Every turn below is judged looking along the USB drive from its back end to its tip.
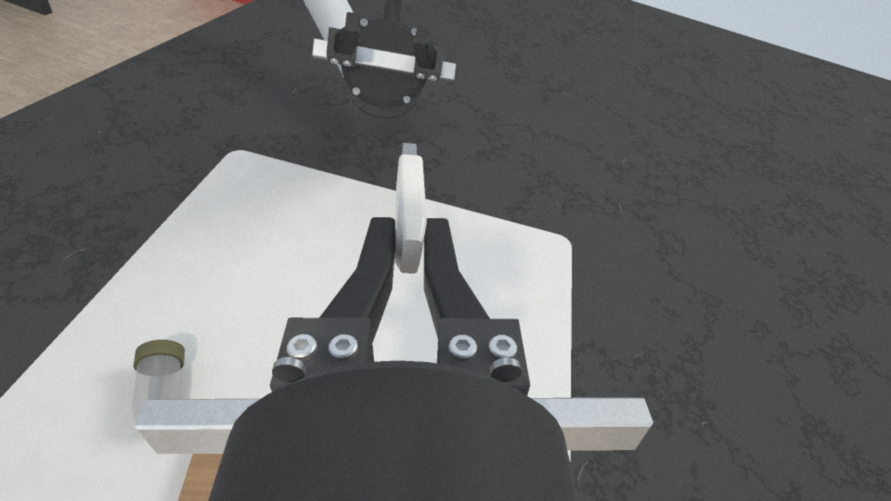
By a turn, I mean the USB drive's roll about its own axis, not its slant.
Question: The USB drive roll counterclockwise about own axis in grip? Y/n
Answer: No
